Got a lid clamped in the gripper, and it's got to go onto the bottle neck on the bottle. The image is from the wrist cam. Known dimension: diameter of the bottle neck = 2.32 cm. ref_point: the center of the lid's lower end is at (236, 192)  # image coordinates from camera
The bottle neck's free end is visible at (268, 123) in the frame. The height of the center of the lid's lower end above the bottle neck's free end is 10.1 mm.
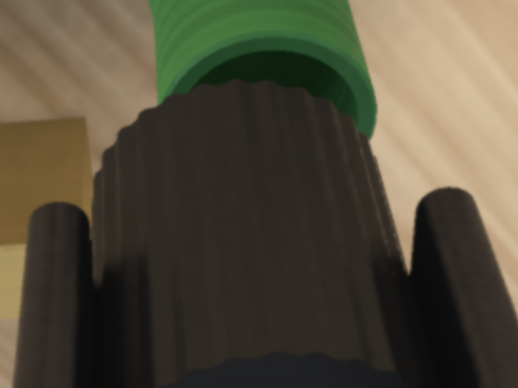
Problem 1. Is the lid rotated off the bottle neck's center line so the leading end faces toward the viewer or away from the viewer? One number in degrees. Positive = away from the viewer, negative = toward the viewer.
-1
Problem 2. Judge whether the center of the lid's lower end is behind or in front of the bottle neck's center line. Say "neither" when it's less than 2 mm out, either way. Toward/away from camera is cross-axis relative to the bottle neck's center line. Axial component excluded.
neither
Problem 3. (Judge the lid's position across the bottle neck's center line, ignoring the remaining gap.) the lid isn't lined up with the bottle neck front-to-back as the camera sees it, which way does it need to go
back, away from the camera
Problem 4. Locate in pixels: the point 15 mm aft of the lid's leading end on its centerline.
(252, 317)
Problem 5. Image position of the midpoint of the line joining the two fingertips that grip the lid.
(251, 294)
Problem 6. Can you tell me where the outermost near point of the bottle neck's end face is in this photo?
(257, 38)
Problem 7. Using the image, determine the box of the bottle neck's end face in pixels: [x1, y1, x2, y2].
[163, 37, 373, 202]
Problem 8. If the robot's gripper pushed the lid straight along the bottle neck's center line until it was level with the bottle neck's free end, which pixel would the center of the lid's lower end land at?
(227, 123)
